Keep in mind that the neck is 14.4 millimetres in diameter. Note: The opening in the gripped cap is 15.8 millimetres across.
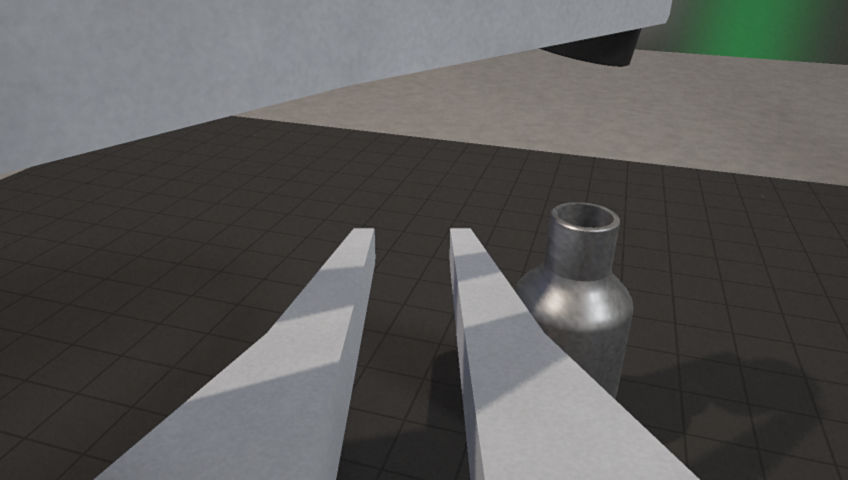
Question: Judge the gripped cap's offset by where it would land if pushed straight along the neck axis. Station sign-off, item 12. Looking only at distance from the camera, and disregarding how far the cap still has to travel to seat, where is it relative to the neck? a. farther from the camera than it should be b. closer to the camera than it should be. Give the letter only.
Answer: b
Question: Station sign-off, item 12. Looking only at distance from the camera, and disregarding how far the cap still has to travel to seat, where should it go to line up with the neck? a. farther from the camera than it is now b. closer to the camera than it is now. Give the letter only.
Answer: a
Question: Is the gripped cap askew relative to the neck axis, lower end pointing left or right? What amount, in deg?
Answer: Left, 9°
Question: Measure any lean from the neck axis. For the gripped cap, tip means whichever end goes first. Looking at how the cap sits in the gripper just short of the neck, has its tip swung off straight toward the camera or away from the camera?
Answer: Its tip has swung 3° toward the camera.
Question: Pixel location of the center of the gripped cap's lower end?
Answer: x=577, y=52
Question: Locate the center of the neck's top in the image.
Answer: x=585, y=215
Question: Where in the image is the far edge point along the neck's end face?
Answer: x=586, y=202
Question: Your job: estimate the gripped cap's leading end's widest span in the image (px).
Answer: 106 px
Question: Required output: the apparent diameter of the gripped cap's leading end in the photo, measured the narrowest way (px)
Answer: 14 px
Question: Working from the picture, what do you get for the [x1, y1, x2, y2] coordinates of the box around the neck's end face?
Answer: [550, 201, 620, 230]
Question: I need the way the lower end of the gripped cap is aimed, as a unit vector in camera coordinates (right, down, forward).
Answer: [-0.19, 0.88, 0.43]
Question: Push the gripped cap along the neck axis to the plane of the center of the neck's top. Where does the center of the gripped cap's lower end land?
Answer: x=555, y=224
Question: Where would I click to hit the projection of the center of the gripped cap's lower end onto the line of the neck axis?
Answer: x=609, y=48
